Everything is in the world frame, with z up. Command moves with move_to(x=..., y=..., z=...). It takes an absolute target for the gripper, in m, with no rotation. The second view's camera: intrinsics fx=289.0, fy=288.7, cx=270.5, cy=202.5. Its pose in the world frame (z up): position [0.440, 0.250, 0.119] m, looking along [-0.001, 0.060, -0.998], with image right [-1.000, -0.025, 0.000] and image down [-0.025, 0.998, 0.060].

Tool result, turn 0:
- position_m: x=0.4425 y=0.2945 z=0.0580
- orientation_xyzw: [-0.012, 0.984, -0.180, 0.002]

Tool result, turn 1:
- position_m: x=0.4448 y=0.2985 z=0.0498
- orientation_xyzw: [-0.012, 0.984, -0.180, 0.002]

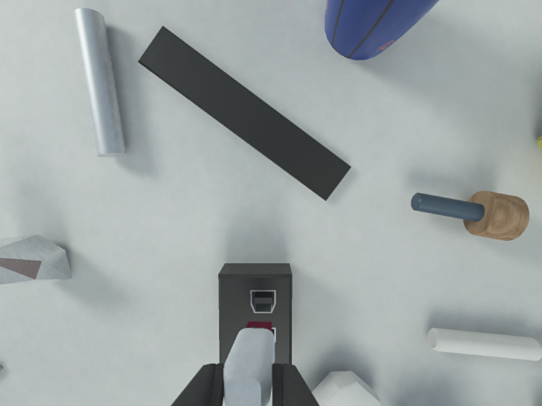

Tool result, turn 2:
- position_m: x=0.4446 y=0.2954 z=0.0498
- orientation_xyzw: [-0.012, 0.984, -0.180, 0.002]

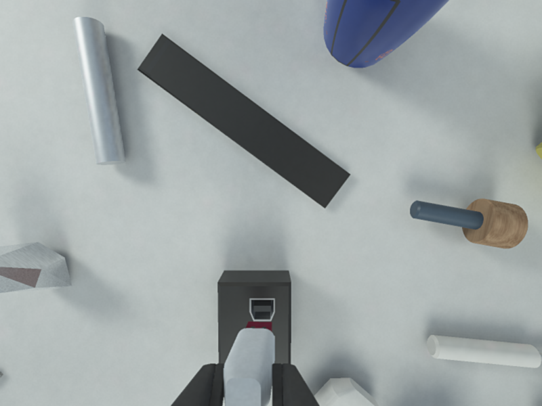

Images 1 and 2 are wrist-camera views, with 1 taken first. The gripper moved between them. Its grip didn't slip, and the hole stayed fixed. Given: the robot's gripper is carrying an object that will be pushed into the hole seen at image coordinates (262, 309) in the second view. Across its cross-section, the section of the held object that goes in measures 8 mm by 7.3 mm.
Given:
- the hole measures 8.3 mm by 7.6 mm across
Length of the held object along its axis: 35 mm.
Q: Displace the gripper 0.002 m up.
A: move_to(x=0.4446, y=0.2954, z=0.0518)

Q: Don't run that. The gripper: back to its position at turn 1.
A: move_to(x=0.4448, y=0.2985, z=0.0498)

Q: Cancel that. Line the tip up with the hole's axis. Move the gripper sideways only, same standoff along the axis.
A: move_to(x=0.4442, y=0.2915, z=0.0498)
